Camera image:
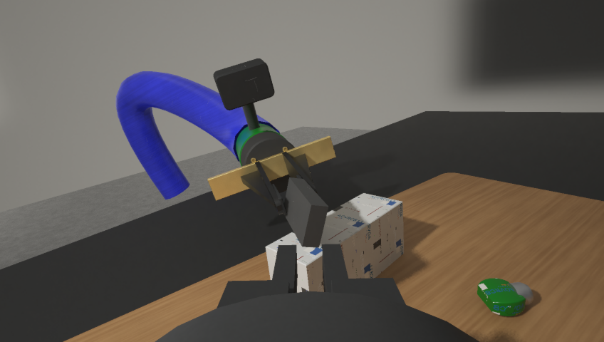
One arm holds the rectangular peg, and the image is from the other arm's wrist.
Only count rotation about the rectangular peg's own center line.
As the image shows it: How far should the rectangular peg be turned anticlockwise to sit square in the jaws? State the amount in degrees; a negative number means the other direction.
28.0
